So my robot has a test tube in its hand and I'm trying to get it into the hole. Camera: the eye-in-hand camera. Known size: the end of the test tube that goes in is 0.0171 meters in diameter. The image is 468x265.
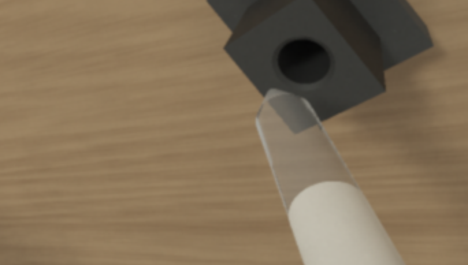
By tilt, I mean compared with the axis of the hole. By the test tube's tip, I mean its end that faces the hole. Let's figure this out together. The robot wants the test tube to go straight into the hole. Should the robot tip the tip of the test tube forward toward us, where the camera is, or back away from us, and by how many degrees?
Forward toward us, 5 degrees.

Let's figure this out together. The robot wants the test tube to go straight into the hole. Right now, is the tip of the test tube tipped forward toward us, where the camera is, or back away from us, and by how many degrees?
Back away from us, 5 degrees.

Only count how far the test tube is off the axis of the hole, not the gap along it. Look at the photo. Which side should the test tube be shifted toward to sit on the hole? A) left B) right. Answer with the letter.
B

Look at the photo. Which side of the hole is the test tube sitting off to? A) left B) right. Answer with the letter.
A

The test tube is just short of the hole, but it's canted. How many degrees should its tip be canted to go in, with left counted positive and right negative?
-20°

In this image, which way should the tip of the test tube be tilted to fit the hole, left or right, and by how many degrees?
Right, 20 degrees
